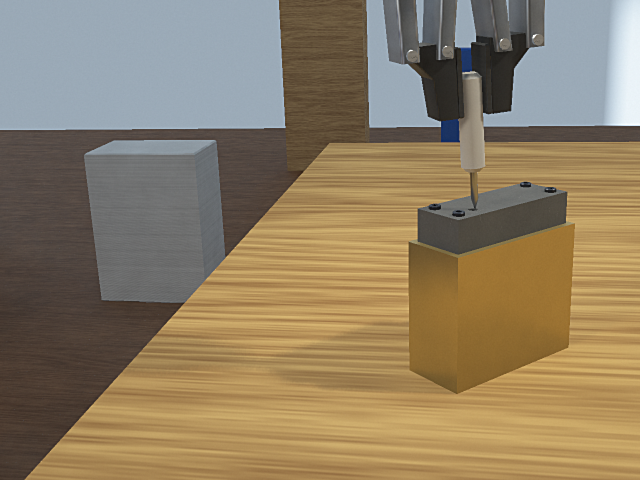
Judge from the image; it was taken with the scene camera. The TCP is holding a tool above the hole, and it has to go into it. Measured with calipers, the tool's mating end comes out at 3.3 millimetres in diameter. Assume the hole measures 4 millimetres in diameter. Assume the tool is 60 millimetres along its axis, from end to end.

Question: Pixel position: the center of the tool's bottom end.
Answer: (475, 208)

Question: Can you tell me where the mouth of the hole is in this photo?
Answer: (473, 209)

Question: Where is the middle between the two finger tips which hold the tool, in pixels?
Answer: (469, 113)

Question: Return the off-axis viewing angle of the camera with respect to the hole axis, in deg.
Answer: 75 deg

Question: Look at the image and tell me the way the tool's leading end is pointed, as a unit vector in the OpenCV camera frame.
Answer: [0.10, 0.95, 0.31]

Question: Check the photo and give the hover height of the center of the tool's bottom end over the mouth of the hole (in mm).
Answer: 0.2 mm

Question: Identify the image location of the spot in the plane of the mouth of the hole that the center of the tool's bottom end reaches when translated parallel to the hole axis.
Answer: (475, 209)

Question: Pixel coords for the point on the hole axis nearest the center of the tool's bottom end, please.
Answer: (473, 209)

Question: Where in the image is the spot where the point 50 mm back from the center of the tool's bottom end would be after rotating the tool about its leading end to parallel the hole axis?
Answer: (476, 95)

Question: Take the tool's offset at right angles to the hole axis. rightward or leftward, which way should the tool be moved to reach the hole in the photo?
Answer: leftward

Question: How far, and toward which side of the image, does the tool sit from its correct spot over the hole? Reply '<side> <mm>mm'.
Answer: right 0.9mm

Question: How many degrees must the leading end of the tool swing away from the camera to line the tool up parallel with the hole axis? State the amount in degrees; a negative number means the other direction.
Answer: -1

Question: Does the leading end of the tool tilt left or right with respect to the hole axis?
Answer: Right

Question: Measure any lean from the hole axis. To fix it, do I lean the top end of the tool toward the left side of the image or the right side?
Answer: Right side
